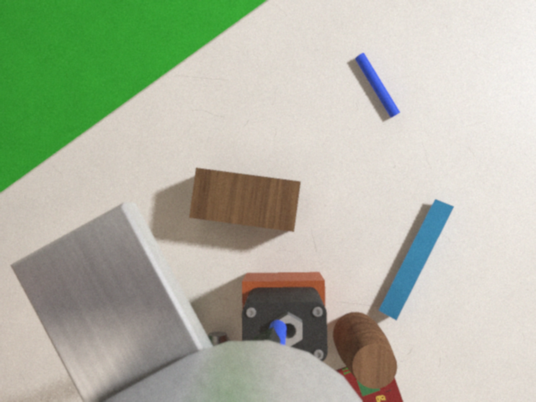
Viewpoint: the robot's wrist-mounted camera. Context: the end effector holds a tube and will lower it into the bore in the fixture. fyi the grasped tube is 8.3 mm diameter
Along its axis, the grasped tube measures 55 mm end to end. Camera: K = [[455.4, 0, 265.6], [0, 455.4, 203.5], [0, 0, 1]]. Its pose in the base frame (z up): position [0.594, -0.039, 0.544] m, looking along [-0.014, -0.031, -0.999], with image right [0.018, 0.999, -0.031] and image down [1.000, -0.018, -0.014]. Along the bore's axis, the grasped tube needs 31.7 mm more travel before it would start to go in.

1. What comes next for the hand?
Shift the tube 6 mm right and 10 mm down in the image. Then slide it straight in.

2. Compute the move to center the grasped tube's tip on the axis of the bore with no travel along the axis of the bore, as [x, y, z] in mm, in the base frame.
[9.7, 5.4, 0.0]

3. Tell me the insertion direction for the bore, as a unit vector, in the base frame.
[0.00, 0.00, -1.00]

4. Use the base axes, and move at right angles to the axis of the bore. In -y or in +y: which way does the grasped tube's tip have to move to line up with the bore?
+y

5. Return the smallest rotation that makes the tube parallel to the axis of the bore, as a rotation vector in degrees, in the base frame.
[-2, 2, 0]
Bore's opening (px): (288, 331)
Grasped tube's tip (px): (277, 328)
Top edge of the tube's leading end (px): (277, 320)
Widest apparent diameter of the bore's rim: 16 px
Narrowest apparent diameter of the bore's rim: 15 px
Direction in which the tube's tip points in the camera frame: [0.06, 0.04, 1.00]
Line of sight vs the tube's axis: 13°
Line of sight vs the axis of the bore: 15°
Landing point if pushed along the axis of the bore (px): (278, 313)
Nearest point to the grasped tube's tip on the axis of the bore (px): (289, 348)
